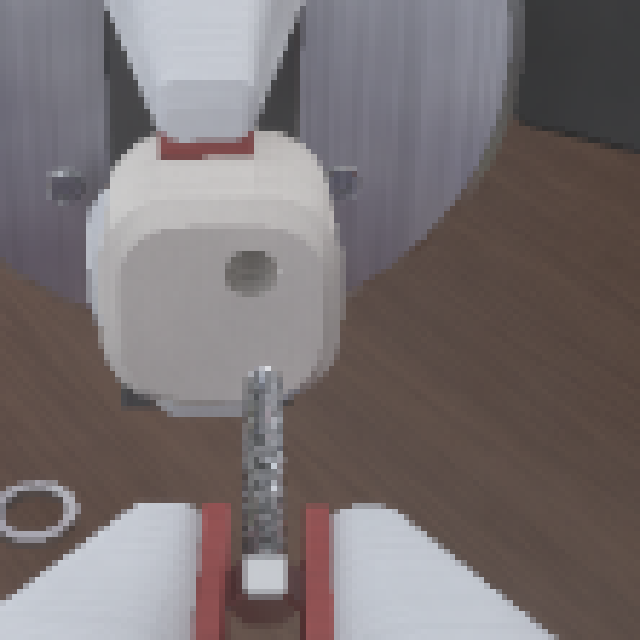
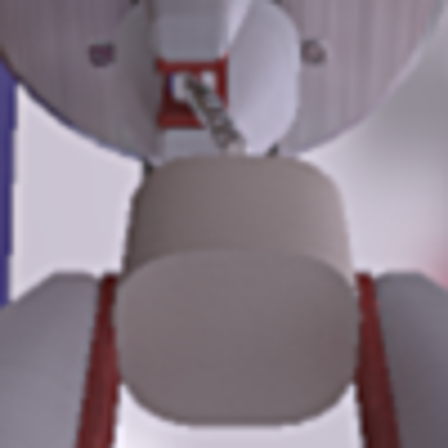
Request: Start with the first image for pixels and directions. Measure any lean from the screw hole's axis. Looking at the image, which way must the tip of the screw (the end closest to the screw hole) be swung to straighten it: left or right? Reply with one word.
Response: left

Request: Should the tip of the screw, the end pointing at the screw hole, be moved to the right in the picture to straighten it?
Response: No

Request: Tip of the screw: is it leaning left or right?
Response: Right.

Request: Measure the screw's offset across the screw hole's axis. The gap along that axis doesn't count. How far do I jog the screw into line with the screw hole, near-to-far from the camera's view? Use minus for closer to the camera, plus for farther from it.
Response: -4.0 mm

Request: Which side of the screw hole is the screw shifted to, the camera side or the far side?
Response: The far side, 4.0 mm.

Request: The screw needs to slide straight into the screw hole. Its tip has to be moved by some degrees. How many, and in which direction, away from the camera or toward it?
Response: 17 degrees, away from the camera.

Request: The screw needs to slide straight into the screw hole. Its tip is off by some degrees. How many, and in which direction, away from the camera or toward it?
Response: 17 degrees, toward the camera.
